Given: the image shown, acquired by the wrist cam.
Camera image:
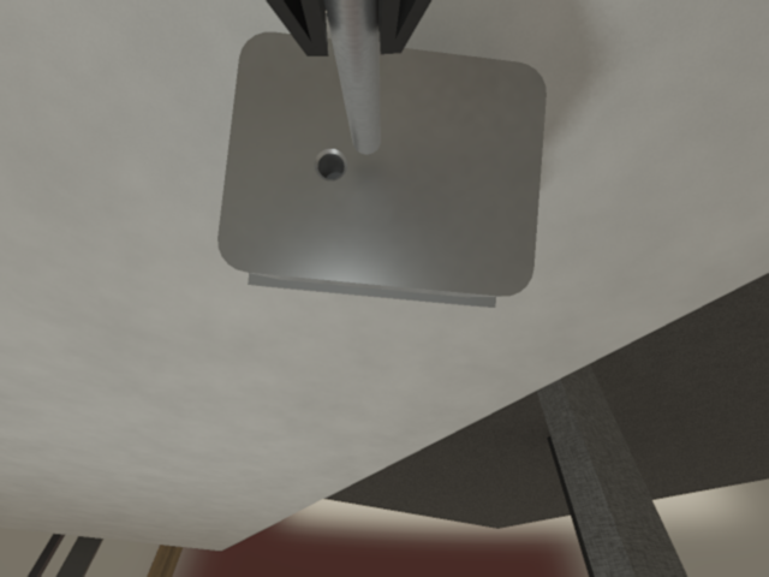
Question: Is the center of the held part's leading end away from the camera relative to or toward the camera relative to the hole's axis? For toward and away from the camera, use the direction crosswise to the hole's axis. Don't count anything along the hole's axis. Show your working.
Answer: Leading end at (366, 140), hole at (330, 164)
Gap along the axis ≈ 10.0 mm
Pushed straight in, it lands at (367, 158)
Its miss has a component of 2.2 px away from the camera
Scale that way ≈ 3.6 px/mm
Offset = 2.2 / 3.6 = 0.6 mm
Final answer: Away

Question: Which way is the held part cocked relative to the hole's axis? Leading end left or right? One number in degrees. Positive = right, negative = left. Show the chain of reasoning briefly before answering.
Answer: Leading end at (366, 140)
30 mm back along its center line: (356, 45)
If it were straight, that would be at (365, 44)
The difference has a component of 8.8 px left
At about 6.57 px/mm, that's 8.8 / 6.57 = 1.3 mm
Its back end leans asin(1.3 / 30) = 2° that way, so its leading end points right
Final answer: 2

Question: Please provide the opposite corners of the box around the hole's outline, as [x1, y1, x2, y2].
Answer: [317, 151, 344, 178]

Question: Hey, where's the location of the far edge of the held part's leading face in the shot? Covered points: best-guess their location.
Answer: (364, 126)

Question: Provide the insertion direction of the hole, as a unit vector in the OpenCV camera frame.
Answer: [-0.04, 0.04, 1.00]

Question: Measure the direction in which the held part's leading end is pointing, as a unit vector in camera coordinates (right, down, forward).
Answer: [0.00, 0.03, 1.00]

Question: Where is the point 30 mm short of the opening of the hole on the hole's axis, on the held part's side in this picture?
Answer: (311, 96)

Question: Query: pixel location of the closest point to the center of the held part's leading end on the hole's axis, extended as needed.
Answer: (325, 147)
